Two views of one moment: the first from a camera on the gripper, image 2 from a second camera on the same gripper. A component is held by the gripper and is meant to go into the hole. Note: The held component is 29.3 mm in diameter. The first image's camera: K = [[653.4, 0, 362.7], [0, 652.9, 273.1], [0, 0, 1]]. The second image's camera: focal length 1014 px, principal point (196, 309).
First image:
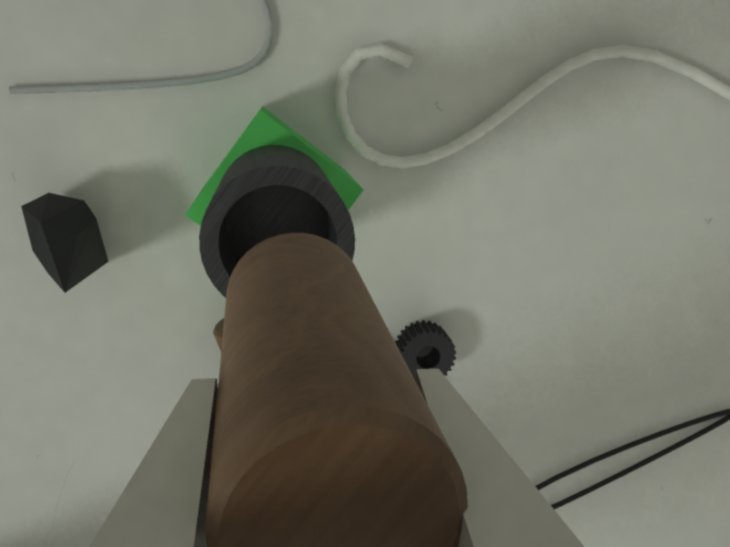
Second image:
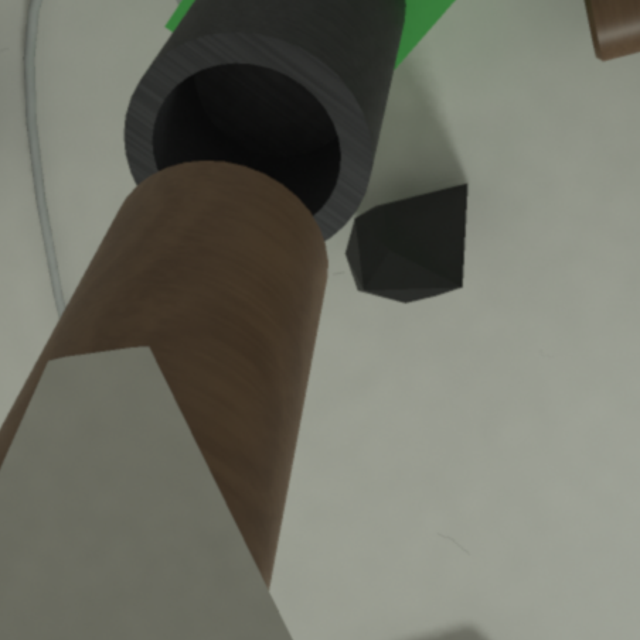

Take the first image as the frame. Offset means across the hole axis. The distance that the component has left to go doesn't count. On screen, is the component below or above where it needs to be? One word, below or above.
below
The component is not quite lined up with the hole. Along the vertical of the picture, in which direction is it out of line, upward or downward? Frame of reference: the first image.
Downward
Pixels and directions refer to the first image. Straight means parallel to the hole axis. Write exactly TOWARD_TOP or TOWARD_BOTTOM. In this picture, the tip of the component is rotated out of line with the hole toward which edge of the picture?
TOWARD_TOP
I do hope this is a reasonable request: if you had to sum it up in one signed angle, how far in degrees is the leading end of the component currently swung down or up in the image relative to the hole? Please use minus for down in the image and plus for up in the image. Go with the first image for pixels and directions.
+2.2°
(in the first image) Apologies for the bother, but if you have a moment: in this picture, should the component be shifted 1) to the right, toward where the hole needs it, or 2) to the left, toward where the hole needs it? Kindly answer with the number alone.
2
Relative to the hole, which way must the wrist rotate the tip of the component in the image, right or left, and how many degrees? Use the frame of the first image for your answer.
Right, 1.5 degrees
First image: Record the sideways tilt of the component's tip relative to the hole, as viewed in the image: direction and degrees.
Left, 1.5°
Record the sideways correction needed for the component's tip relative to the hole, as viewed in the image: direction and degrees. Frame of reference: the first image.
Right, 1.5°
